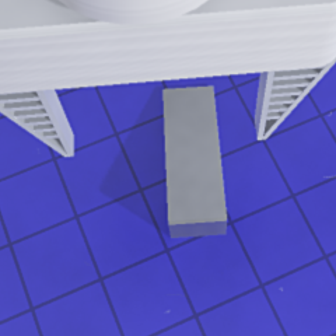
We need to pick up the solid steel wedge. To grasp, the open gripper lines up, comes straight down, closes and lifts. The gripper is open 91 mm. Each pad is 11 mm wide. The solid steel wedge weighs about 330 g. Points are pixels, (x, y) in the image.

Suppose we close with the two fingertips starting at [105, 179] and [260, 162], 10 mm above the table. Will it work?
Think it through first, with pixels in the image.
Way in: clear.
The fingers overlap it by 8 mm from their tips.
Width at the pads: 31 mm
Once gripped, the pads press on it head-on.
Weight: about 330 g
Center of mass: [194, 173], 2 mm horizontally from the middle of where it's gripped
The pads can hold that.
Answer: Yes
